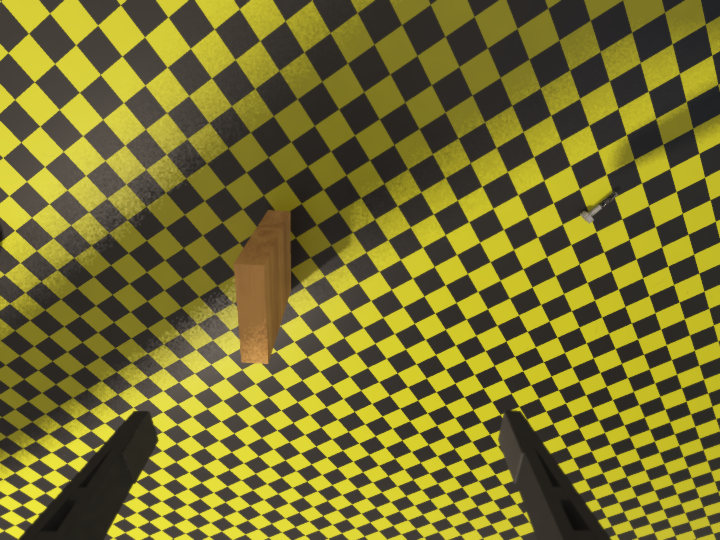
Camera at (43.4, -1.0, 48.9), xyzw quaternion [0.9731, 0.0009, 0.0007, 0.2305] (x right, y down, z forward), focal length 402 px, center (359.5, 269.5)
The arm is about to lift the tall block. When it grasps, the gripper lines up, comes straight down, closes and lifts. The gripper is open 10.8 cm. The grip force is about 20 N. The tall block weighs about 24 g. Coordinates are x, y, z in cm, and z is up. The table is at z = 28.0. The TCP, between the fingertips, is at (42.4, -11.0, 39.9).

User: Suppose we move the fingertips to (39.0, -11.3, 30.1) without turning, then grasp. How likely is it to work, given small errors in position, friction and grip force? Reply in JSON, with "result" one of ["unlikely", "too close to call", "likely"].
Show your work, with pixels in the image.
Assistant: Open fingertips: (176, 283) and (379, 283)
Their height above the table: 2.1 cm
Way in: clear.
The fingers overlap it by 4.6 cm from their tips.
Width at the pads: 1.1 cm
Once gripped, the pads press on it head-on.
Weight: about 24 g
Center of mass: (268, 279), 0.9 cm horizontally from the middle of where it's gripped
The pads can hold that.
Answer: {"result": "likely"}
